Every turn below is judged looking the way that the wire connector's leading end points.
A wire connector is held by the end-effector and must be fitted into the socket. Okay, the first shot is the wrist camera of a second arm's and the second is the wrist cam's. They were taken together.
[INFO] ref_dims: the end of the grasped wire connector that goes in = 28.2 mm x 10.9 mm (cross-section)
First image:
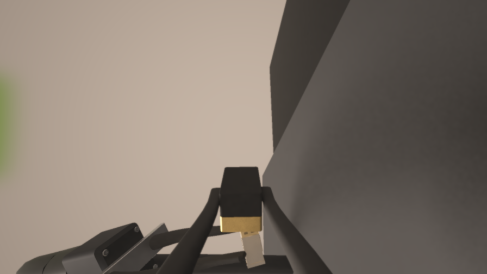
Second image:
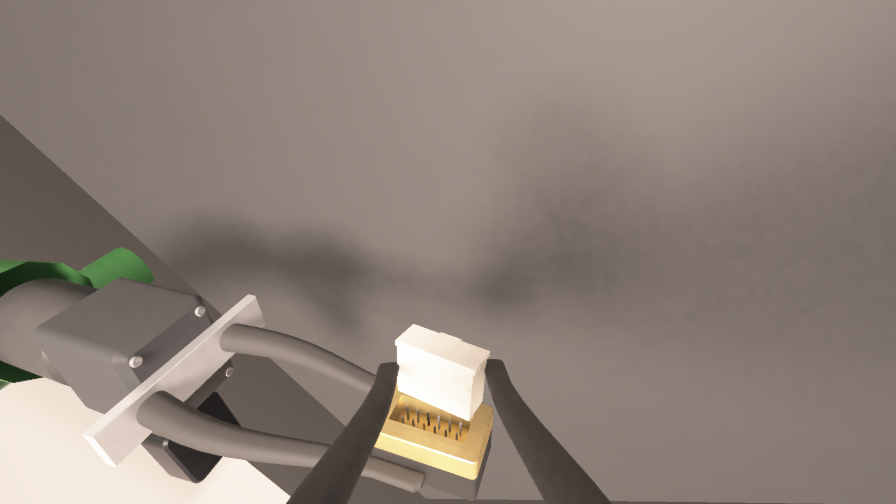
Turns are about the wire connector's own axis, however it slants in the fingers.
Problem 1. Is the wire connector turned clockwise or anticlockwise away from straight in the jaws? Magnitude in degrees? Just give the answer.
30° clockwise
